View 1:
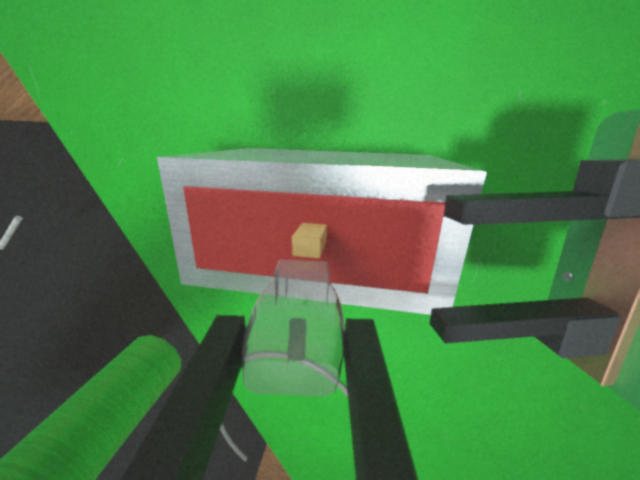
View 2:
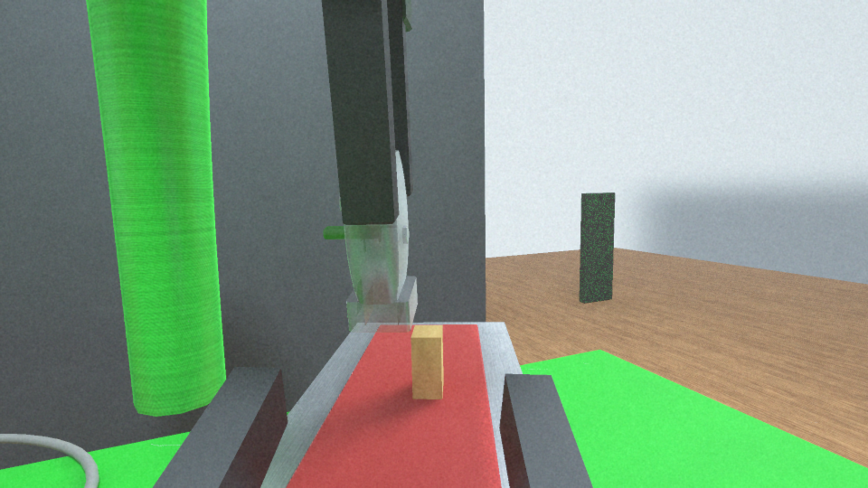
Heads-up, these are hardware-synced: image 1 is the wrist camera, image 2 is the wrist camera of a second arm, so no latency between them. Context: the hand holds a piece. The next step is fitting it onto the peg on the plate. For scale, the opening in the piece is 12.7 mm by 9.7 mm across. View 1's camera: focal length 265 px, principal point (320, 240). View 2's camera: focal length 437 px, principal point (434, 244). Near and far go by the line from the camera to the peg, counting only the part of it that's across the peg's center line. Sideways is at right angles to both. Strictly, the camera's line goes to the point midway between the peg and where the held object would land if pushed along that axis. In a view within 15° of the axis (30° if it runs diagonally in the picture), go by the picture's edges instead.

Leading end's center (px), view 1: (303, 279)
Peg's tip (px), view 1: (305, 247)
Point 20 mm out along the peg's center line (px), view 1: (293, 269)
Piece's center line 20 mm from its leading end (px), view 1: (299, 308)
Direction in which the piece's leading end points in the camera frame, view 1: [0.01, -0.37, 0.93]
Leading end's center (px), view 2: (385, 316)
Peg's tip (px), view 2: (427, 331)
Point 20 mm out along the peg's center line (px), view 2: (425, 266)
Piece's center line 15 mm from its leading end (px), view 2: (382, 270)
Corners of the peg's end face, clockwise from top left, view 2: (414, 325), (442, 325), (441, 337), (410, 337)
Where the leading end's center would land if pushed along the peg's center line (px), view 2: (386, 331)
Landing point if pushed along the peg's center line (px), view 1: (305, 274)
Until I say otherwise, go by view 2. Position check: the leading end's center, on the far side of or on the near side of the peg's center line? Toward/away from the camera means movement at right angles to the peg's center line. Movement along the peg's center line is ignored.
Far side
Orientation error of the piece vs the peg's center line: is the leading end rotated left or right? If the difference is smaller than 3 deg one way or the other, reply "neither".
neither
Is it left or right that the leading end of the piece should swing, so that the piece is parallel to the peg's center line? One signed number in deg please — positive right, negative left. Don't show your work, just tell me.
-1
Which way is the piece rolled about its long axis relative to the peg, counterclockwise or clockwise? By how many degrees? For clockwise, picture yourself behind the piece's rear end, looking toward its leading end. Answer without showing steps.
1 deg clockwise
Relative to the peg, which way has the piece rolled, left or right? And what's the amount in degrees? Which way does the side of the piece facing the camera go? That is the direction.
1 deg left
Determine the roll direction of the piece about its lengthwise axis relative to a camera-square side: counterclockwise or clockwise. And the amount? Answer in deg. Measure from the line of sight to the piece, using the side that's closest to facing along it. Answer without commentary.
12 deg clockwise
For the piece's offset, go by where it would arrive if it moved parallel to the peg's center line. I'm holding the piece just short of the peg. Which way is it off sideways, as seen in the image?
Left.
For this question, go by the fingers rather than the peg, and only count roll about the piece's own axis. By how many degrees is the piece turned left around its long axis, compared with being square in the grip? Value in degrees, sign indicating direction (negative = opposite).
1
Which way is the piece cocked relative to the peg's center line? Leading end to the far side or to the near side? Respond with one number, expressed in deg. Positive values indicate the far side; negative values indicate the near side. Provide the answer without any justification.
9
